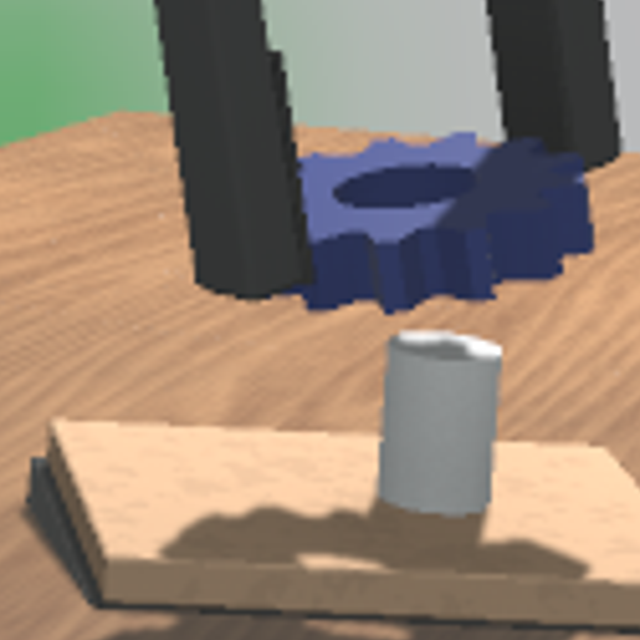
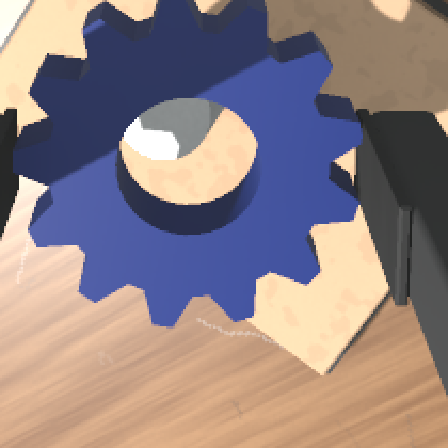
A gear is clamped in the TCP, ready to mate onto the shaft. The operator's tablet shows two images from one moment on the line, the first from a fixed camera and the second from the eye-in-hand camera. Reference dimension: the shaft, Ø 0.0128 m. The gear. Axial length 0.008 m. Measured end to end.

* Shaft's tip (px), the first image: (444, 346)
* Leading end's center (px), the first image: (415, 255)
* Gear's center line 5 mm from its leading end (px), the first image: (409, 213)
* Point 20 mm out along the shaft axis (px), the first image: (457, 175)
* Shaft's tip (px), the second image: (162, 113)
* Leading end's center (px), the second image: (188, 140)
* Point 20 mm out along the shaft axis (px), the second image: (122, 160)
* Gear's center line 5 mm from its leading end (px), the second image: (188, 156)
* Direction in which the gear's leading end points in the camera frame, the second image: [0.00, -0.19, 0.98]
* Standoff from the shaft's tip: 0.0113 m
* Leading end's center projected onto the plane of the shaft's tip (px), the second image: (206, 114)
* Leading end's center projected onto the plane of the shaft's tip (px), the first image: (408, 351)
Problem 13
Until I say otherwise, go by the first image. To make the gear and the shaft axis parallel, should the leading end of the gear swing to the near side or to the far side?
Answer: Near side
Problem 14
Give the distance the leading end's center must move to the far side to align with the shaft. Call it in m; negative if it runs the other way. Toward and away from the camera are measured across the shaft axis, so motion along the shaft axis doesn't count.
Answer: 0.0043
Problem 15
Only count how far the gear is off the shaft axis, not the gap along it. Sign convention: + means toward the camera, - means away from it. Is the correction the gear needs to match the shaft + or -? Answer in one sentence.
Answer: The correction is -.
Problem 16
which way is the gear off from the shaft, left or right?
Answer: left
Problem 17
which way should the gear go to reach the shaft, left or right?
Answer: right
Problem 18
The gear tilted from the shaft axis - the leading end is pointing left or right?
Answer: Right
